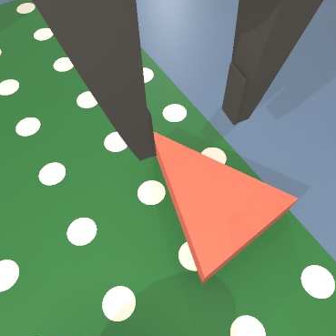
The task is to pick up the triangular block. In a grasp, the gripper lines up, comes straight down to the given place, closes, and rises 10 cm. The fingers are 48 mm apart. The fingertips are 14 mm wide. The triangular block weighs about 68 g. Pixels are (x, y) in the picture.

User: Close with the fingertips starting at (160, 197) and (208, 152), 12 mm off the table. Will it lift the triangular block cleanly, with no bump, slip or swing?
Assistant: Yes
